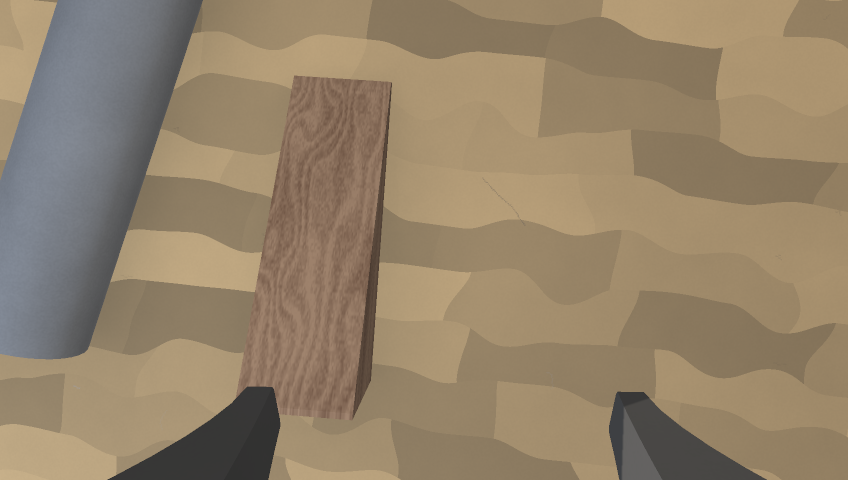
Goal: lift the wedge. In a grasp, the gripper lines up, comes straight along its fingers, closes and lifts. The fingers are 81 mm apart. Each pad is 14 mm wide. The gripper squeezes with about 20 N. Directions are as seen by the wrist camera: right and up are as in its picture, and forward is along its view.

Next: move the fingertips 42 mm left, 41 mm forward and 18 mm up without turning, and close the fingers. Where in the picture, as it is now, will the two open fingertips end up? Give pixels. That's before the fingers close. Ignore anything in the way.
(173, 310) and (433, 313)

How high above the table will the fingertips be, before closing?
38 mm

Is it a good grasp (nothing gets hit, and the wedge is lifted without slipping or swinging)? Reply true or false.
true

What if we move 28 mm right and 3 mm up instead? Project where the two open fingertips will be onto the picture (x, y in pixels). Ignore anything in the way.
(393, 394) and (731, 399)
